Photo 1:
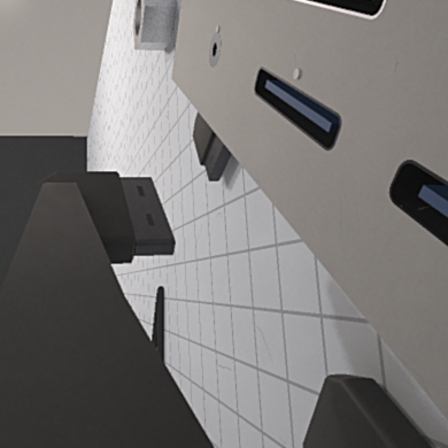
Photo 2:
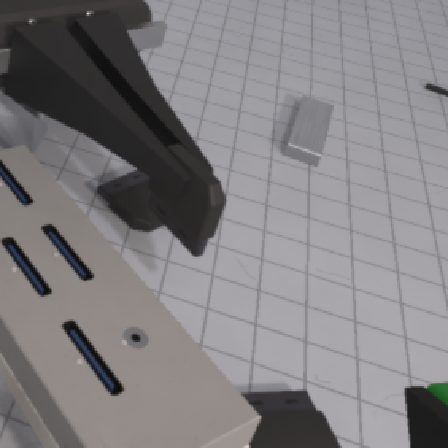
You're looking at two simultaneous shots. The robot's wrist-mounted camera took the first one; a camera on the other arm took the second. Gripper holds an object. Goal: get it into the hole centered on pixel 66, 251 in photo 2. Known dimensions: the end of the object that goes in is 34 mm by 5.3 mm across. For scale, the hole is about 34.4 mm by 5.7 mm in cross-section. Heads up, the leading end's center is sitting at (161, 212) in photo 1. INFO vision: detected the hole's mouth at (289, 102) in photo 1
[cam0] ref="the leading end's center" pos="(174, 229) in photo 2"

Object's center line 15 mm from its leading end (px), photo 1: (108, 213)
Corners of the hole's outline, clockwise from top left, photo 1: (259, 66), (342, 119), (331, 151), (253, 91)
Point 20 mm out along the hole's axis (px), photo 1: (190, 101)
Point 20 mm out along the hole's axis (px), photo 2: (74, 216)
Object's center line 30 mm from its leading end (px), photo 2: (191, 174)
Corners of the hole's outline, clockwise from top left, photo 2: (40, 227), (51, 223), (94, 277), (83, 281)
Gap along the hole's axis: 17 mm
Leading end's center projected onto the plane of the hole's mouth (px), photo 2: (165, 258)
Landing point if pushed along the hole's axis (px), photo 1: (220, 212)
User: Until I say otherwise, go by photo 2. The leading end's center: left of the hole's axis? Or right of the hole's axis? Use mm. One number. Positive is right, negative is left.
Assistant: 41
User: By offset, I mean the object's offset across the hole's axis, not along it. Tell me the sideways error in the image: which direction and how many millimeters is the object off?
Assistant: Right, 41 mm
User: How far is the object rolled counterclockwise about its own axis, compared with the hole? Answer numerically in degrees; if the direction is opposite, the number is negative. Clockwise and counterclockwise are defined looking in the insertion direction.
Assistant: -2
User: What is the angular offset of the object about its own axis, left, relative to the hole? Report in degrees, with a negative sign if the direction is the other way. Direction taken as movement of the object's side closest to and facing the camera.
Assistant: 2
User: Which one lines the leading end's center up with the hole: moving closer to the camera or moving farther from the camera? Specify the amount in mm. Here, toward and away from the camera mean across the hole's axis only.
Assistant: Closer, 13 mm
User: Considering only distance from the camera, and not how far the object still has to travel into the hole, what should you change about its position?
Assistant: Move it closer to the camera
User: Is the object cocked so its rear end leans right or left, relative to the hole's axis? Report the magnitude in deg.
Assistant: 0°
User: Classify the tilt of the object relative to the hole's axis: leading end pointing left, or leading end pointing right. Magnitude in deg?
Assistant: 0°
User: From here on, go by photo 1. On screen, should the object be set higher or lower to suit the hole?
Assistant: higher
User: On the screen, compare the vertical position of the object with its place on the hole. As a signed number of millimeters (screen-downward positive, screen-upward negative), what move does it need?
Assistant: -26 mm
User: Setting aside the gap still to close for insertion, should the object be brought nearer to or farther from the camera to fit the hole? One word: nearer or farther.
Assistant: nearer
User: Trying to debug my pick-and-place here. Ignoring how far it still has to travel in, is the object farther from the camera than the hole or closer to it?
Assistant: Farther
